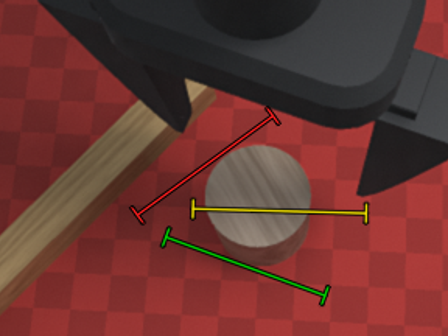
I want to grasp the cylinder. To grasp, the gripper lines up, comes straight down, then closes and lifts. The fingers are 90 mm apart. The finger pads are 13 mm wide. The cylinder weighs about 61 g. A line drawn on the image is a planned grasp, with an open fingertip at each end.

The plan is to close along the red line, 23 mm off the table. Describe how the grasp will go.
The fingers miss it, and close on air.
